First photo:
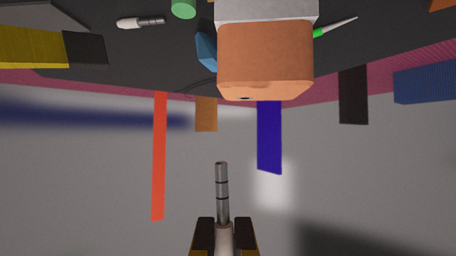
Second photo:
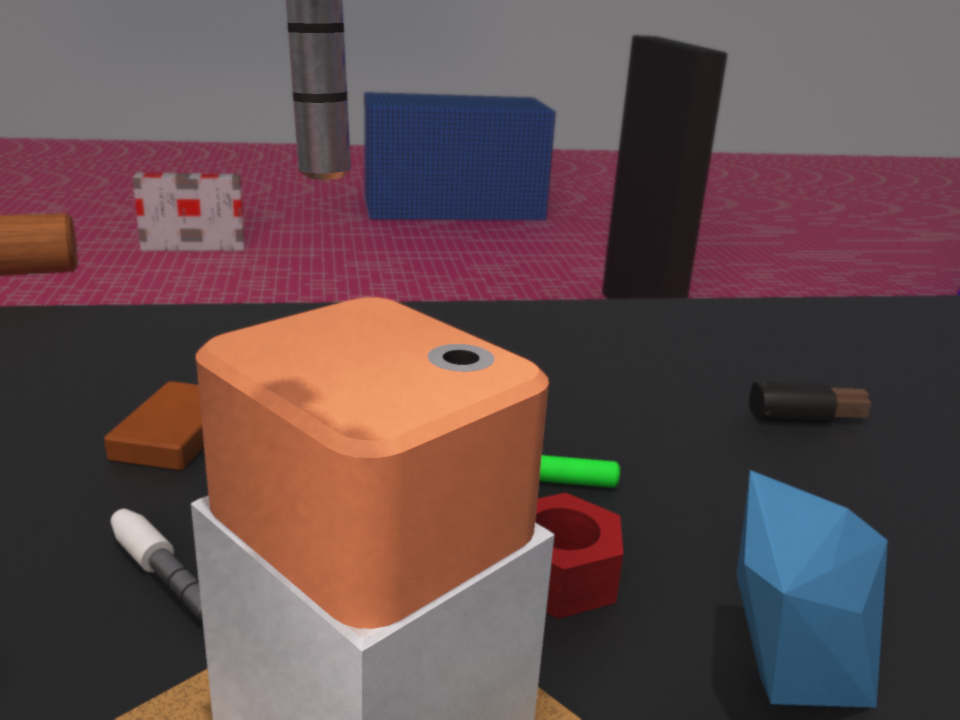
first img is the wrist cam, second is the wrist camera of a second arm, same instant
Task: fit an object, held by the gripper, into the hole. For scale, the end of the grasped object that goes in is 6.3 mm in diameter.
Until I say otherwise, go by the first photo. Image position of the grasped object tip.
(220, 161)
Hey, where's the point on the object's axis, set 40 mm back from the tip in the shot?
(224, 245)
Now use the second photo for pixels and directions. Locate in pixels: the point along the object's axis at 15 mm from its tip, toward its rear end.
(317, 45)
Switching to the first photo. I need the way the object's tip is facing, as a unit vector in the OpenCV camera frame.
[-0.05, -1.00, 0.07]
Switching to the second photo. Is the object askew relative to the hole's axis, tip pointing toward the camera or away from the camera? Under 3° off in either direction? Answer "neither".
neither
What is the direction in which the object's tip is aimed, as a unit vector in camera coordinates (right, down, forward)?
[-0.01, 0.92, 0.39]
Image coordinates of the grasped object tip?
(325, 176)
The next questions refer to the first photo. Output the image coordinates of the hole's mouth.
(244, 98)
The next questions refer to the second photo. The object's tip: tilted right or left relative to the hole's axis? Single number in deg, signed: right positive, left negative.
+3
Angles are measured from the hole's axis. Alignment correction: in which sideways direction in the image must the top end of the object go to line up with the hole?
Right
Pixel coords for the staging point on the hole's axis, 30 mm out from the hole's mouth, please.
(469, 190)
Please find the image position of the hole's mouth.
(461, 357)
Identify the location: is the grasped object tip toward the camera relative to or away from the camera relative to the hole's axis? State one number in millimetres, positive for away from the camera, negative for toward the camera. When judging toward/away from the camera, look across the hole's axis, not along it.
-33.4
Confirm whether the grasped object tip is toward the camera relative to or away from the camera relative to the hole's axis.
Toward
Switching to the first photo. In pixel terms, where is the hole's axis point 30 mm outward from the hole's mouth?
(244, 140)
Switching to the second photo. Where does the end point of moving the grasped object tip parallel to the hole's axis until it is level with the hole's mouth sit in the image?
(331, 452)
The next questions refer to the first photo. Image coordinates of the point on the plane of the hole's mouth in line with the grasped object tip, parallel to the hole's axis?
(221, 84)
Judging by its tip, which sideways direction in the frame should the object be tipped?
Right
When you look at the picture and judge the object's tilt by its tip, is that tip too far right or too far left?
The tip is too far left.
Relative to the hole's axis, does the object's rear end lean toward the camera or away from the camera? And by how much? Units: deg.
Toward, 1°
